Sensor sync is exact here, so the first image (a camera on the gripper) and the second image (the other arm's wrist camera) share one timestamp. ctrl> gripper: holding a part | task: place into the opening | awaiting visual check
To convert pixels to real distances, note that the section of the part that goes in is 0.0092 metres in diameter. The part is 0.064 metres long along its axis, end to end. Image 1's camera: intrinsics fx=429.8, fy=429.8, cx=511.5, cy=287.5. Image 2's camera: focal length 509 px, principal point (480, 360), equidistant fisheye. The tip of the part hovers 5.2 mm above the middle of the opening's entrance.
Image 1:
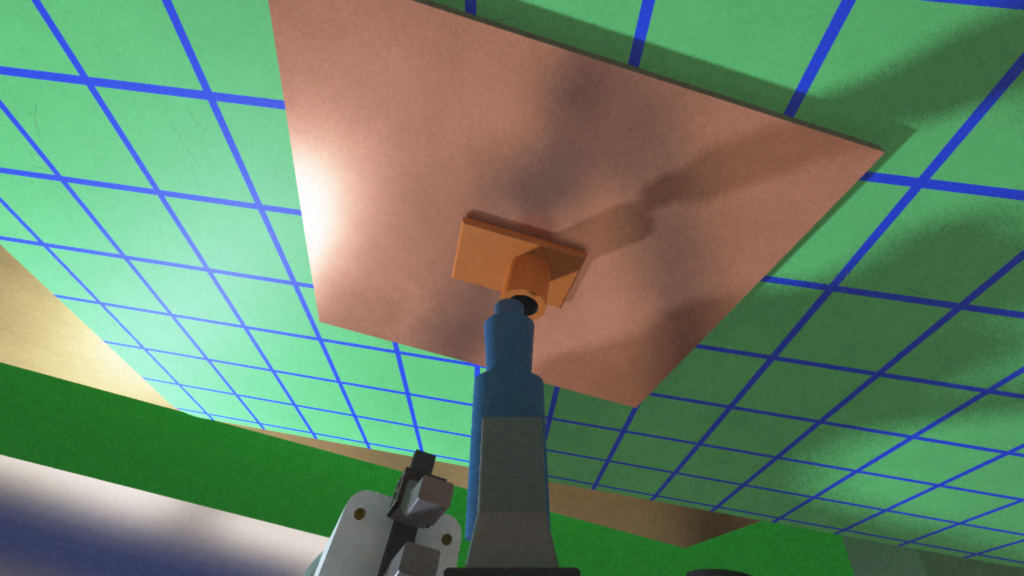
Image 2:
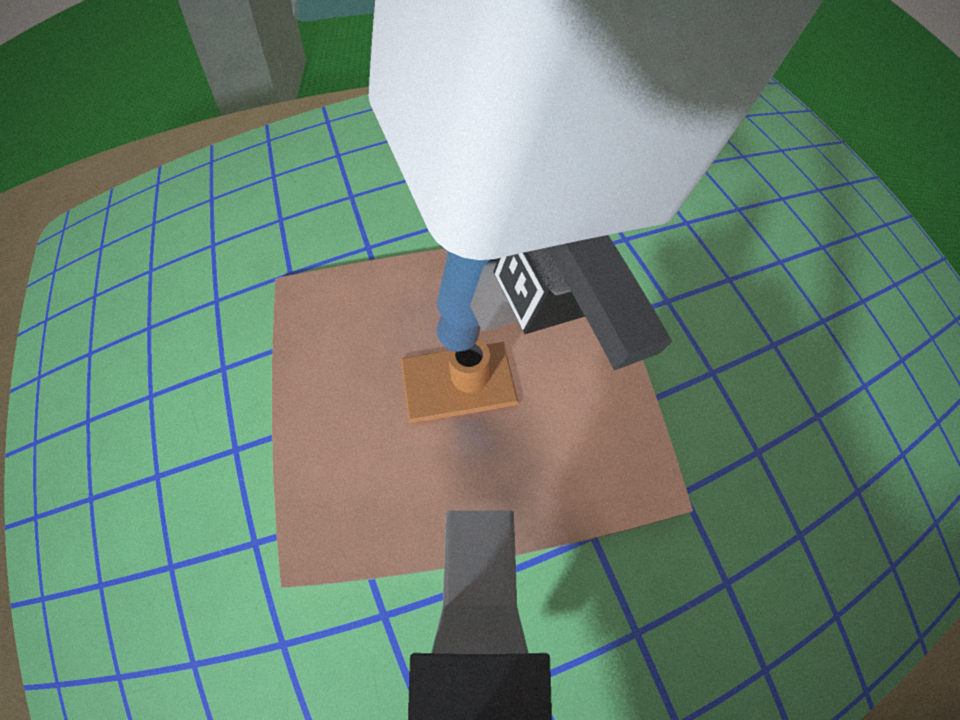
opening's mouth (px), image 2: (469, 354)
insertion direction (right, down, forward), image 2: [0.00, 0.48, 0.88]

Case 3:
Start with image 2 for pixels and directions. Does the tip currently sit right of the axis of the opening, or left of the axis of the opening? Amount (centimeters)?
left, 0.50 cm

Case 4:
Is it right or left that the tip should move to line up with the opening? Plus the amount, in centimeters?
right, 0.50 cm
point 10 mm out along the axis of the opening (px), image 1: (518, 329)
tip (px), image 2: (454, 341)
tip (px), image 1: (509, 306)
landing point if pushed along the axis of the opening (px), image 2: (455, 348)

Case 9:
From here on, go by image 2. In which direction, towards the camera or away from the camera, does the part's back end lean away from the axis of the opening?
towards
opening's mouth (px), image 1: (522, 305)
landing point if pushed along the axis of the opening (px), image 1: (511, 294)

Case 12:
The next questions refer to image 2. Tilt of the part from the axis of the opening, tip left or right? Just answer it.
left

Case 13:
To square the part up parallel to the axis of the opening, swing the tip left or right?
right

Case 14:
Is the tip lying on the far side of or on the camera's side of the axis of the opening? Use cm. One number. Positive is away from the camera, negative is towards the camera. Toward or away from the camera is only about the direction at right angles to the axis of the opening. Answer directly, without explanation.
0.33
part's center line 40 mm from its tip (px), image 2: (474, 279)

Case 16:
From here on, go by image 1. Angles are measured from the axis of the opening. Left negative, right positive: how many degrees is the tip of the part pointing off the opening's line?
-9.9°

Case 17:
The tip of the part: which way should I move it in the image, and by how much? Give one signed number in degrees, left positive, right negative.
-9.9°

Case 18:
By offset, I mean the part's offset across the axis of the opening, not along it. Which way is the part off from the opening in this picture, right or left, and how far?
Left, 4.2 mm

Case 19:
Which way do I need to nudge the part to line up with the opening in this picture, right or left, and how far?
Right, 4.2 mm
